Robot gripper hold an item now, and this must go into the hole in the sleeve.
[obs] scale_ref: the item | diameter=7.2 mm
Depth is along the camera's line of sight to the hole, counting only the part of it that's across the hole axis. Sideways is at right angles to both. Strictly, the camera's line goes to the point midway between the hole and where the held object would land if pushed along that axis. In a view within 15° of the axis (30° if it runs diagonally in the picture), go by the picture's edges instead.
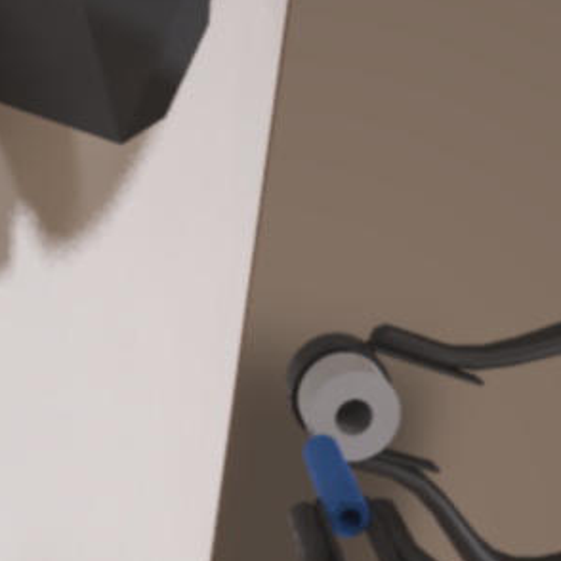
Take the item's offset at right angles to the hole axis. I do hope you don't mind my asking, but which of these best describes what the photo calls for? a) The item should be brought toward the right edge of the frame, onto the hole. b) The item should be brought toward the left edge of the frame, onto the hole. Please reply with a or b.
a
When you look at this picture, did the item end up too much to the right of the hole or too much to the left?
left
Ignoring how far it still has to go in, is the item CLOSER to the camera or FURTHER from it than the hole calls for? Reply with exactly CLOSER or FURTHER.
FURTHER
